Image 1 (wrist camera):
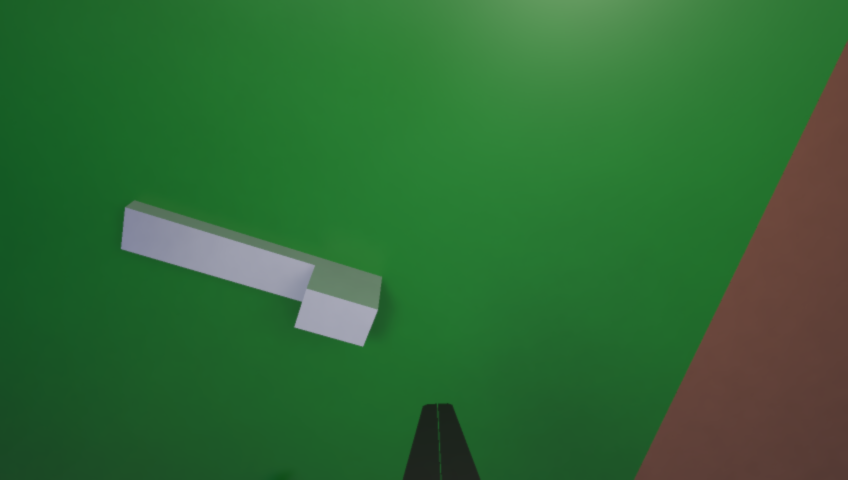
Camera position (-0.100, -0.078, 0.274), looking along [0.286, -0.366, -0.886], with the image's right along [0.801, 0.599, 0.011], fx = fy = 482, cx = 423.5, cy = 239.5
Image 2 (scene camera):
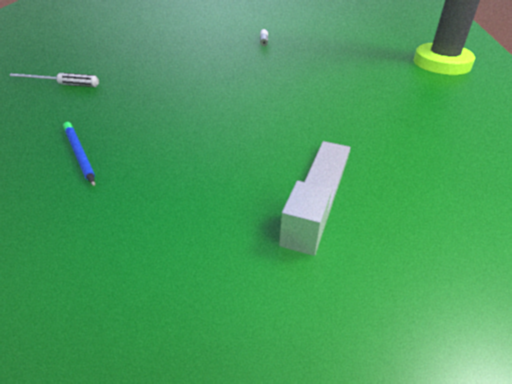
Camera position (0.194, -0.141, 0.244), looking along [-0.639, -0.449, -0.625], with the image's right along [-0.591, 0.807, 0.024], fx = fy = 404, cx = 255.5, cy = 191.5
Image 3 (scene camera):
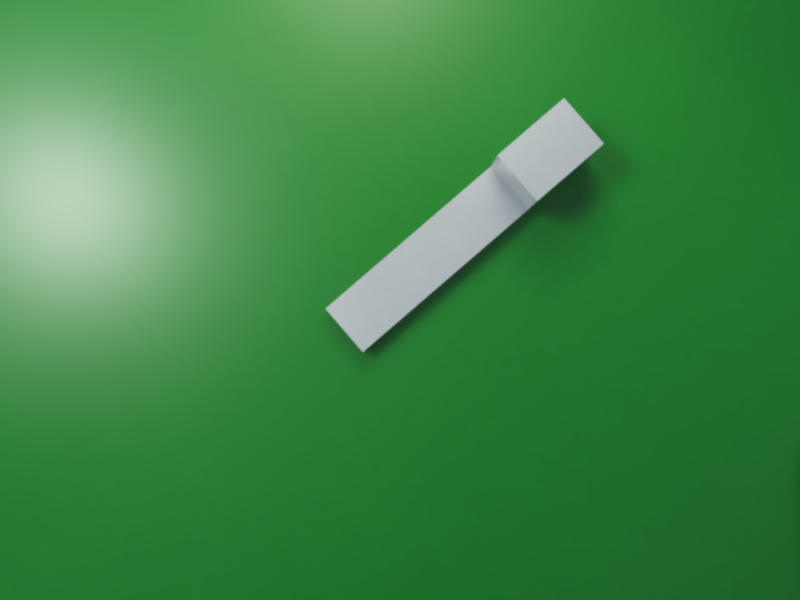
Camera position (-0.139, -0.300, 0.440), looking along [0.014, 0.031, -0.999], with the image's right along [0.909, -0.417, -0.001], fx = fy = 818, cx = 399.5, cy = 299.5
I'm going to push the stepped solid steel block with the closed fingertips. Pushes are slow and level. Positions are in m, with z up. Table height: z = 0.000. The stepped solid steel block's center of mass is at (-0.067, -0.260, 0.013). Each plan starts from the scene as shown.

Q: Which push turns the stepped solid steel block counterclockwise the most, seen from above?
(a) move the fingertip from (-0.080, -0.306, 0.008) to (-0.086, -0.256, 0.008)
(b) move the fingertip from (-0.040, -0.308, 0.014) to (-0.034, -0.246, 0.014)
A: (b)

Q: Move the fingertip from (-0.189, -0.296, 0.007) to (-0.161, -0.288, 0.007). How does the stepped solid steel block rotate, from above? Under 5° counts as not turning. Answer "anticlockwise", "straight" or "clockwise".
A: straight

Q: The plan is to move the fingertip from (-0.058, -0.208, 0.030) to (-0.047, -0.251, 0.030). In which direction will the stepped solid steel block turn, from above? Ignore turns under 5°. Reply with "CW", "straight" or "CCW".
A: CW

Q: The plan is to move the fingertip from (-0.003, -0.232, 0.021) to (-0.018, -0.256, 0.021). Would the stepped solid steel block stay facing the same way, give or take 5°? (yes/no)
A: no

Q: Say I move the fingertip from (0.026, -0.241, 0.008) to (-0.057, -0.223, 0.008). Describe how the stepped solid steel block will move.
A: It slides, and turns counterclockwise by about 25° (seen from above).

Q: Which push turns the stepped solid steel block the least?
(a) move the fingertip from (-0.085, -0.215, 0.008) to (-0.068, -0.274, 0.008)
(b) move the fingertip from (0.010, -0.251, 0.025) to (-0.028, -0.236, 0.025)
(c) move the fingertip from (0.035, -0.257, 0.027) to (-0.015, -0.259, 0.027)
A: (c)

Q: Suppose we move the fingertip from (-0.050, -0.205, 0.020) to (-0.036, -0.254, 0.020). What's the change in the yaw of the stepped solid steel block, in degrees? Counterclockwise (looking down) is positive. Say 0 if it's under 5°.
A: -15

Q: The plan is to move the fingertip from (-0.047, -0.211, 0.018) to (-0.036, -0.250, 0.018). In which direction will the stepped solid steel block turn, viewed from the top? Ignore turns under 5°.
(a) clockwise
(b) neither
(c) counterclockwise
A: a

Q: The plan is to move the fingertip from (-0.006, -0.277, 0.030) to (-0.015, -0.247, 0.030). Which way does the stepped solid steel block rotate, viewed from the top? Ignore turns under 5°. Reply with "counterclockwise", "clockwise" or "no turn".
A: counterclockwise

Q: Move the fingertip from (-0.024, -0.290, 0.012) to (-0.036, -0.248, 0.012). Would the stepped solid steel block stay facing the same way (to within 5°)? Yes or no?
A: No
